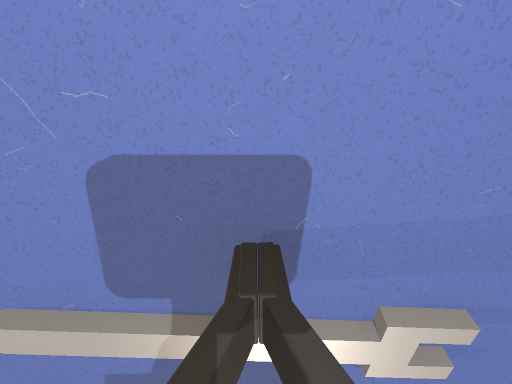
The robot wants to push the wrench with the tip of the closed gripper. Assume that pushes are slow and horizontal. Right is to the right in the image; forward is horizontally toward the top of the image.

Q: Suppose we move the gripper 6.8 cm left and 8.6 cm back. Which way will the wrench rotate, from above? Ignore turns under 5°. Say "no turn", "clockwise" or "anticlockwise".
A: anticlockwise

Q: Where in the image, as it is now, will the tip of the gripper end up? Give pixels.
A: (131, 383)
